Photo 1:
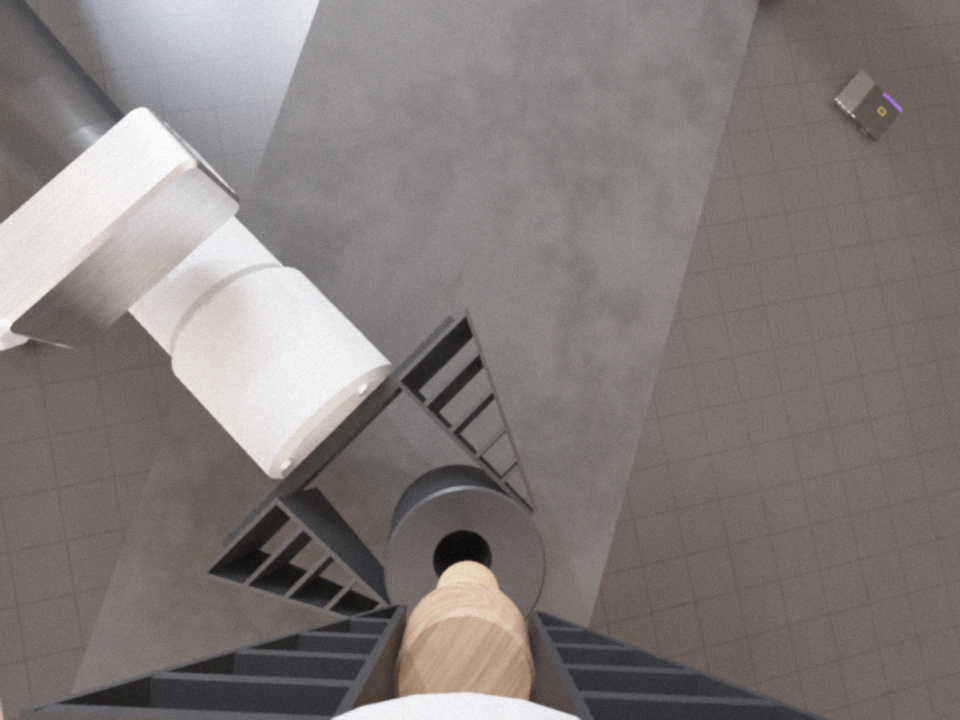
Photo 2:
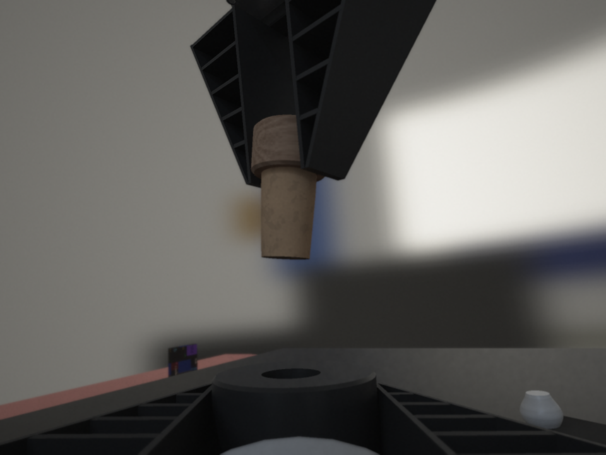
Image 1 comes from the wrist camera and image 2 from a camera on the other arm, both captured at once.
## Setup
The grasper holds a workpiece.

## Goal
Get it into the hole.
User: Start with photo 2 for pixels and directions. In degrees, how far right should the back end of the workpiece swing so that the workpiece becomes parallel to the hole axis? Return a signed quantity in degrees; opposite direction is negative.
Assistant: -3.7
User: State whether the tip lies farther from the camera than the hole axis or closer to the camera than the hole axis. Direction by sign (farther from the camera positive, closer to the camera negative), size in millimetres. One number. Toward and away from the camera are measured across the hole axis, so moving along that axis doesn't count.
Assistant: -3.0
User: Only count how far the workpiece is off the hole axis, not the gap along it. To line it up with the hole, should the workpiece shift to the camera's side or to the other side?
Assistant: the other side
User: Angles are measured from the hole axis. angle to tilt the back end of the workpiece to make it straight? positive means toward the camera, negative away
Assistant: -4.2°
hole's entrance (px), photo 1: (462, 559)
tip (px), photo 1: (467, 592)
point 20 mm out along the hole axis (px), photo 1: (467, 581)
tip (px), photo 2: (285, 258)
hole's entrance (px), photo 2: (291, 373)
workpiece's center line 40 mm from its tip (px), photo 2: (290, 142)
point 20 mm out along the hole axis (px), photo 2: (289, 309)
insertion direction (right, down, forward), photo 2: [0.03, 0.98, -0.21]
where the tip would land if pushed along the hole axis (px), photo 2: (287, 375)
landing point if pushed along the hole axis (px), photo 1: (458, 550)
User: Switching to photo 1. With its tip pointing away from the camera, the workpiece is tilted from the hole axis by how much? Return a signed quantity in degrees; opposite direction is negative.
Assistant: 1.6
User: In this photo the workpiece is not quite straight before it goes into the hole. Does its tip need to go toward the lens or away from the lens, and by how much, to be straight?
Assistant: Toward the lens, 1.6°
